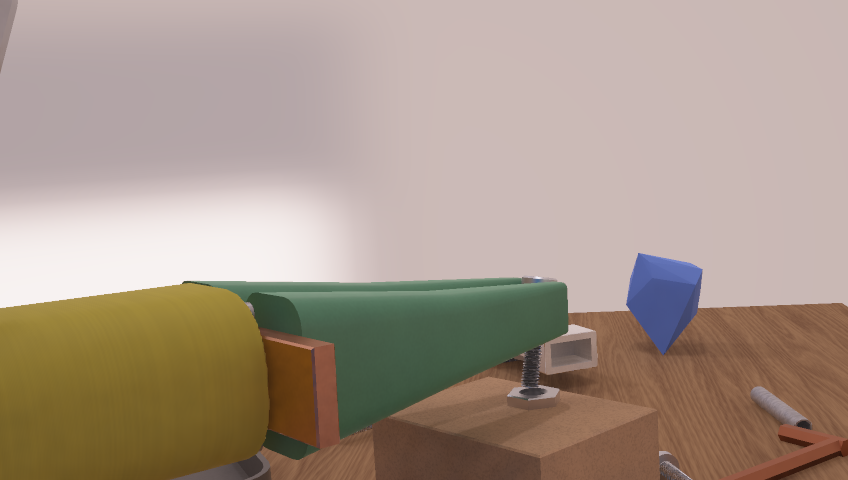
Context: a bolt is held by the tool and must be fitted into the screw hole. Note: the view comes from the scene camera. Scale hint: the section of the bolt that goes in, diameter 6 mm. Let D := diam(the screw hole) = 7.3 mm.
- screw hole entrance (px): x=533, y=391
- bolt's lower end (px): x=529, y=386
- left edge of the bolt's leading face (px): x=520, y=385
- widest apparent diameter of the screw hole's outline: 23 px
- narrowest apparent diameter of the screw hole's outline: 6 px
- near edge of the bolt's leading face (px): x=529, y=387
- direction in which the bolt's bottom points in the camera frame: [-0.10, 1.00, -0.02]
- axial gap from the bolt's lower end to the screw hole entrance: 1 mm
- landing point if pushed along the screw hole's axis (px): x=529, y=388

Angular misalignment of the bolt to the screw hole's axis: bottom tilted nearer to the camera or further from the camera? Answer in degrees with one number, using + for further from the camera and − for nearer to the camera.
-8

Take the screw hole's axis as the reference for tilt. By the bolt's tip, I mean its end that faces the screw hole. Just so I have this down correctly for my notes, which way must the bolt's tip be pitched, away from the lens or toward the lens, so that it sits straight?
Away

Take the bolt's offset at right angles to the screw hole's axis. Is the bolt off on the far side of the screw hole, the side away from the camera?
Yes

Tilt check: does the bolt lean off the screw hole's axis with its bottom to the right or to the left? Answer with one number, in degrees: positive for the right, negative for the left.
-8

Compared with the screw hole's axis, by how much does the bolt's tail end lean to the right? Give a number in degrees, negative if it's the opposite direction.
8
